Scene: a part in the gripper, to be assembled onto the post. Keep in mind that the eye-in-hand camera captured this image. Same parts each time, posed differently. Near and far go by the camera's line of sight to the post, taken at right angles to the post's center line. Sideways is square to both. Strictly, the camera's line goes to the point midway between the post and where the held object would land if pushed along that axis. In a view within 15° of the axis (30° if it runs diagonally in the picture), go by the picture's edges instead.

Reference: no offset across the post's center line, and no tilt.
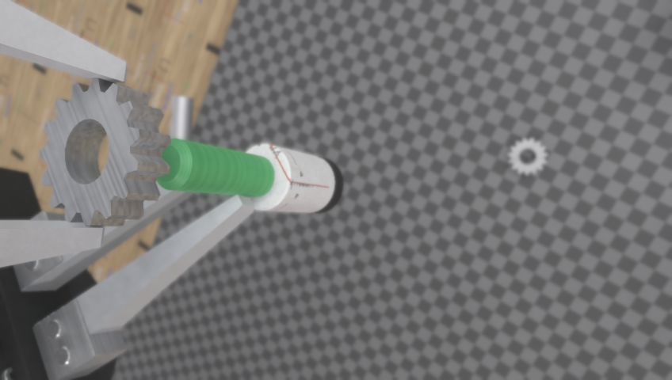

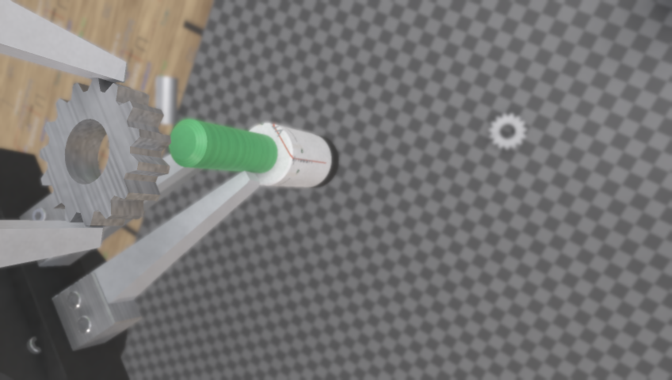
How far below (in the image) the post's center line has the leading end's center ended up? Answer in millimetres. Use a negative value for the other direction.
4.6
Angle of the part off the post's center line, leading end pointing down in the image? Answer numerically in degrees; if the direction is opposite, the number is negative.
2.4
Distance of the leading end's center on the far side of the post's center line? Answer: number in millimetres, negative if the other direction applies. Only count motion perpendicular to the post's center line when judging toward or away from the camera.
-3.3
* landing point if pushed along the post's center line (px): (191, 163)

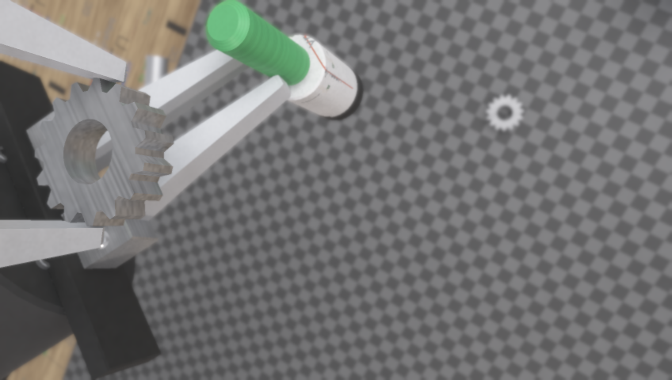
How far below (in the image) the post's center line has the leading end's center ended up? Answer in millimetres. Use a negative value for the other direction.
33.7
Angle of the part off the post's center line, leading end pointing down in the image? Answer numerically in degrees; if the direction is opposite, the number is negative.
0.0
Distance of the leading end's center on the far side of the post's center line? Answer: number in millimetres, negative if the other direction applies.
0.2
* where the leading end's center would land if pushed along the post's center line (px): (175, 164)

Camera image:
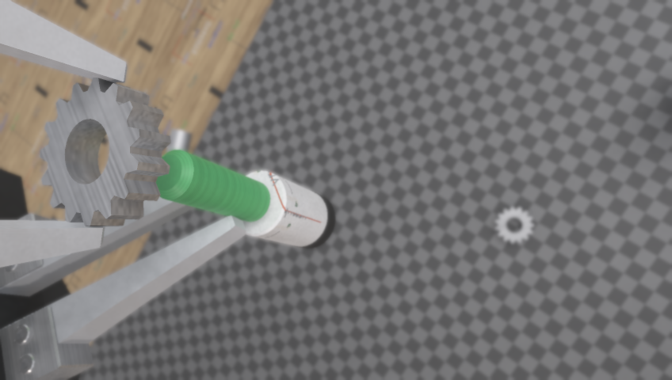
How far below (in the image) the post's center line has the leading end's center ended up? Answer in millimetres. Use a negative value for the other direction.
0.0
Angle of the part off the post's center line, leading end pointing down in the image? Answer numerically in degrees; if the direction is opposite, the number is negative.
-8.8
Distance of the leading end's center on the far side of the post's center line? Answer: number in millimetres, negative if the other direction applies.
-0.1
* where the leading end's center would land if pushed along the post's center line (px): (167, 172)

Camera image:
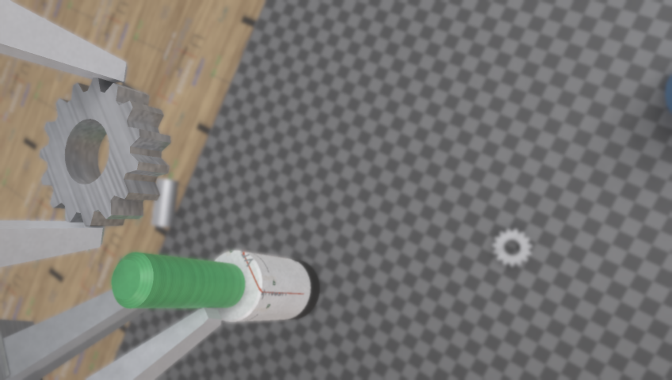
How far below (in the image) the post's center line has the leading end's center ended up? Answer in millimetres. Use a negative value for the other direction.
-24.0
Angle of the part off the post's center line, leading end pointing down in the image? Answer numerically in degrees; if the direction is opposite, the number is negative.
-8.2
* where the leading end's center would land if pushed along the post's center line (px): (151, 166)

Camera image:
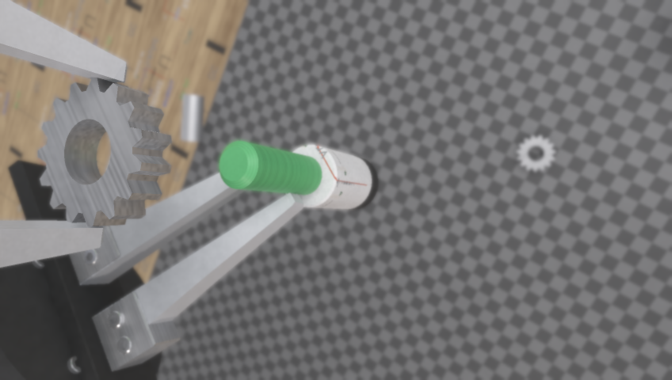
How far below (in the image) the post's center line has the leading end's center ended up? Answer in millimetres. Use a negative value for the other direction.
1.8
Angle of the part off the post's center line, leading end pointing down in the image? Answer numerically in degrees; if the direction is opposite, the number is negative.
-1.1
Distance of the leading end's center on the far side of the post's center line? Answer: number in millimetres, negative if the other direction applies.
7.9
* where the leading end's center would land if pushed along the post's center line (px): (206, 167)

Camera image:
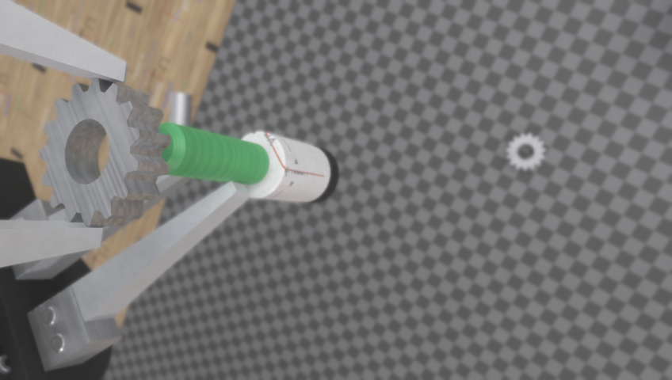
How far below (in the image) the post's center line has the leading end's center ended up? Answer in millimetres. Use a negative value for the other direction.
3.2
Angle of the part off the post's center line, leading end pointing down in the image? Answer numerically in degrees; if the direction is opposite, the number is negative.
0.0
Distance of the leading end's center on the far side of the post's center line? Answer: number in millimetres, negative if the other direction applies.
-1.8
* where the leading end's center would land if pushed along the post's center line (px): (163, 162)

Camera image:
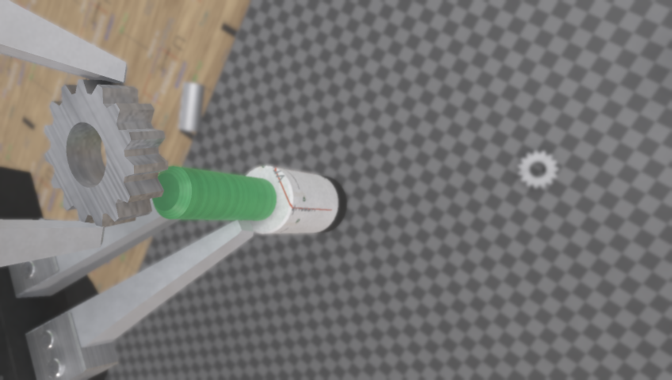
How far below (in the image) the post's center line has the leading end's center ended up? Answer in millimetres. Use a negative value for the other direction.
-7.0
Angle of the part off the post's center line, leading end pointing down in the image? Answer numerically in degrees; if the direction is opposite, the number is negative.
-11.9
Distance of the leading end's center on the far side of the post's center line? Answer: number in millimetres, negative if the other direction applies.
1.9
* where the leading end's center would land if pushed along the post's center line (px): (162, 158)
